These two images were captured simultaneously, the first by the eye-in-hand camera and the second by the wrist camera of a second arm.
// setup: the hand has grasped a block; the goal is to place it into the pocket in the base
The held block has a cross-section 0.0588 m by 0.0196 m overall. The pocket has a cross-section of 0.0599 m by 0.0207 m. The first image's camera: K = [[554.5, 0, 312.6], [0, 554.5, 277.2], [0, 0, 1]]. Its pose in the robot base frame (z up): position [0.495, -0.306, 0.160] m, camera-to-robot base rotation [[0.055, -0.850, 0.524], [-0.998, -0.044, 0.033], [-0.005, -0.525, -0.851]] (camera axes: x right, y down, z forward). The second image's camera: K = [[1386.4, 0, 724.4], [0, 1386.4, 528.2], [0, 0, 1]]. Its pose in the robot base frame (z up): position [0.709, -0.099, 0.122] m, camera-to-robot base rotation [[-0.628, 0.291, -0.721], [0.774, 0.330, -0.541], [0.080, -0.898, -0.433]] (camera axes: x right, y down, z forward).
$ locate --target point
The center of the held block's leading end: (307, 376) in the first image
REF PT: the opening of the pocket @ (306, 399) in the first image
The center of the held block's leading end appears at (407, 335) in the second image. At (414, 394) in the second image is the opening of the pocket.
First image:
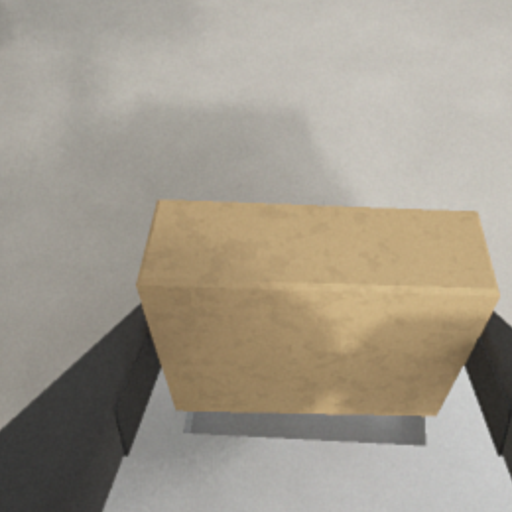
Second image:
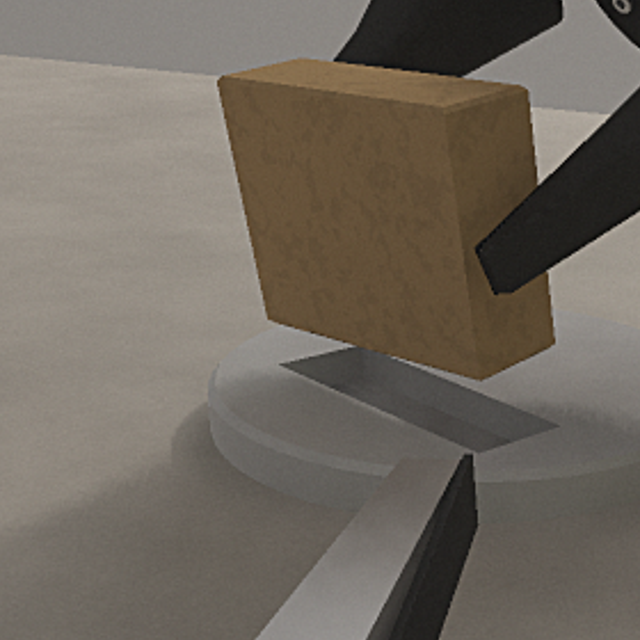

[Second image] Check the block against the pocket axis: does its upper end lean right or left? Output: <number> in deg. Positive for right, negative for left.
-7
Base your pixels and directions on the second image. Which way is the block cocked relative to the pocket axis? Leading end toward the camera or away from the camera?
Away
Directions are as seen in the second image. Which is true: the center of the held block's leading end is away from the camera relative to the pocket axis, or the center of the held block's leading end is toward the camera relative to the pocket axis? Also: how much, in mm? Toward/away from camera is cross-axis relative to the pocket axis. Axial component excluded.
0 mm
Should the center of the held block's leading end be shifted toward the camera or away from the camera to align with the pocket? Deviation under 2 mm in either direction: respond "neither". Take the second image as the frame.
neither
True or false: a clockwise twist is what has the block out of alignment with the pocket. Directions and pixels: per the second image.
False
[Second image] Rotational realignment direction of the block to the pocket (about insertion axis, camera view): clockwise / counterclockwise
clockwise
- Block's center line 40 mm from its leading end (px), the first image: (317, 269)
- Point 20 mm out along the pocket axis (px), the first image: (305, 368)
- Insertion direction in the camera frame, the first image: [0.01, 0.52, 0.85]
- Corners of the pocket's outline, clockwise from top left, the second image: (277, 364), (361, 344), (560, 426), (478, 453)
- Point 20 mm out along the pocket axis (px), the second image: (413, 295)
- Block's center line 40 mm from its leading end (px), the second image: (373, 123)
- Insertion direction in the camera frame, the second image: [-0.08, 0.90, 0.43]
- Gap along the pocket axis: 12 mm
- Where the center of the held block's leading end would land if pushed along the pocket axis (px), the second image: (408, 395)
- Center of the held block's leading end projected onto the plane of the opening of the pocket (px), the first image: (308, 394)
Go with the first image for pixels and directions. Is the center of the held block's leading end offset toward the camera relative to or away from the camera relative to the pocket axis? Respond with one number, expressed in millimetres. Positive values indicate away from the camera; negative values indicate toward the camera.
1
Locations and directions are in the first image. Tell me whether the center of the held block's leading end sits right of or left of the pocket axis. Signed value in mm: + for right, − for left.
1
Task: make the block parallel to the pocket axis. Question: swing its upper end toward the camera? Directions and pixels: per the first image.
Yes
